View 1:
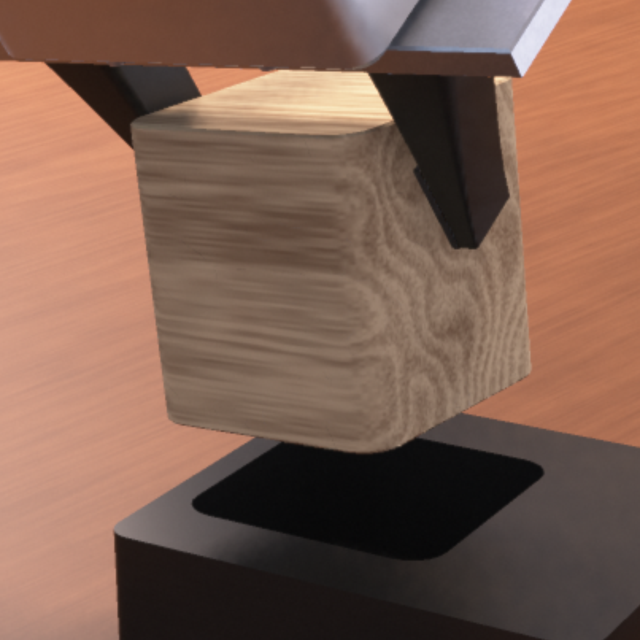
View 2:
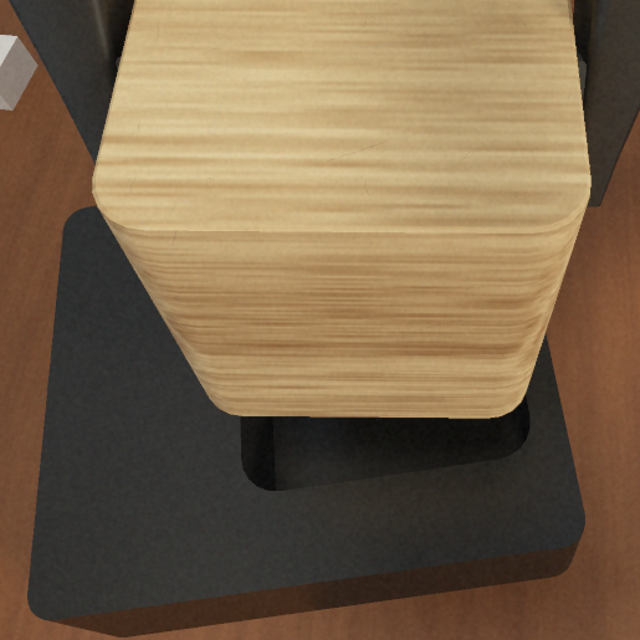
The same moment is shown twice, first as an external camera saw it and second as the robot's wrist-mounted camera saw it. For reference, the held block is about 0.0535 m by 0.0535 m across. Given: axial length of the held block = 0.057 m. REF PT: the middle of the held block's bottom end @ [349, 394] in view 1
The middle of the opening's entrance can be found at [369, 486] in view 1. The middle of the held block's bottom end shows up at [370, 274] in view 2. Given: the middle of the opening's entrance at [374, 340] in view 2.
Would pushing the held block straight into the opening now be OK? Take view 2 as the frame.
Not yet. Tilt the held block's tail end 6 deg left, pivoting on its lower end. Roll it 7 deg counterclockwise, as seen from its tail end. Shift the held block 3.0 mm left and 3.0 mm to the near side. Then slide it straight in.
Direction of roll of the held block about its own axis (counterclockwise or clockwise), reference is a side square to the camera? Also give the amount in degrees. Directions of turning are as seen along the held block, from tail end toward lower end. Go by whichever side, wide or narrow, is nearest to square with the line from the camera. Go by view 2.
6 deg clockwise
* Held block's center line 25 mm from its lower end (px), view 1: [337, 267]
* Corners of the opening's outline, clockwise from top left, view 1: [176, 508], [319, 417], [556, 465], [428, 567]
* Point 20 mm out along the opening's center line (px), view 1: [369, 390]
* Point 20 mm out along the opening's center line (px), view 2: [358, 293]
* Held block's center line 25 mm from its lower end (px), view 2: [363, 193]
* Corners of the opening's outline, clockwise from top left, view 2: [236, 244], [488, 205], [537, 453], [241, 496]
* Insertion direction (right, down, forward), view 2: [0.10, 0.47, 0.88]
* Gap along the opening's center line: 19.8 mm
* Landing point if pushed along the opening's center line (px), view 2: [384, 322]
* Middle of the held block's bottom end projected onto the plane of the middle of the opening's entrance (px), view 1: [349, 490]
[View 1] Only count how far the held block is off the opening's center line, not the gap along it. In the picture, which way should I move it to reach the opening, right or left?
right
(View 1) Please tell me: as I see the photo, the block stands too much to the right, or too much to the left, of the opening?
Too much to the left
